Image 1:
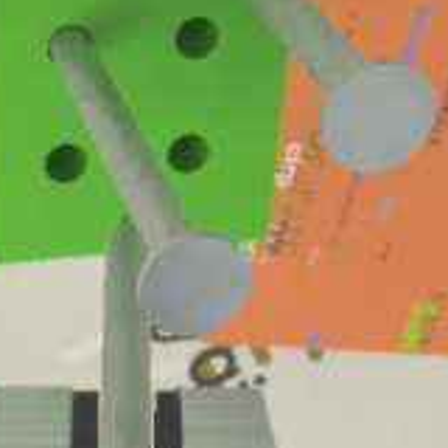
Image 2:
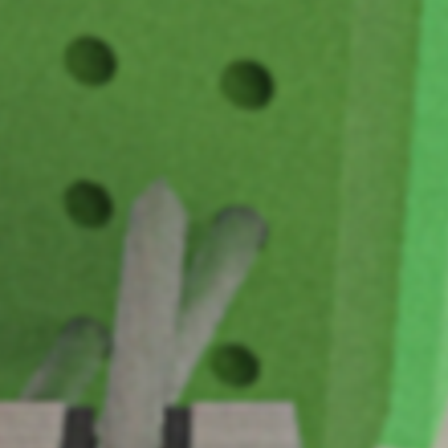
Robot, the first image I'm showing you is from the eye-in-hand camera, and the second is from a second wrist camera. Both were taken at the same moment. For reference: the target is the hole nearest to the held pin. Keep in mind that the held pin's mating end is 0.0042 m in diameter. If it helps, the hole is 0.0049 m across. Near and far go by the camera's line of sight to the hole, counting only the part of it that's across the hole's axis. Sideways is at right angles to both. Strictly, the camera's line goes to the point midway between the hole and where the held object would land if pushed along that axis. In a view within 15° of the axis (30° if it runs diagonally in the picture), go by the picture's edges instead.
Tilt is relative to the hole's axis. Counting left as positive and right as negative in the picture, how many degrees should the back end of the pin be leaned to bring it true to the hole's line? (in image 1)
-13°

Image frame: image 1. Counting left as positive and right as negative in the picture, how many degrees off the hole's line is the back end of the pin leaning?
13°

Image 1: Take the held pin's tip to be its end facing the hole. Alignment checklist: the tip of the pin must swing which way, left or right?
left

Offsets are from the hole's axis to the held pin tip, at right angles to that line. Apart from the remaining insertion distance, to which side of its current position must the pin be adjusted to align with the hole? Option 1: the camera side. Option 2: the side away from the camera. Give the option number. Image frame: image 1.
2

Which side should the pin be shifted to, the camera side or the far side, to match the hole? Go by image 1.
The far side, 0.6 mm.

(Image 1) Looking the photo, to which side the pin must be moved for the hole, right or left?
Left
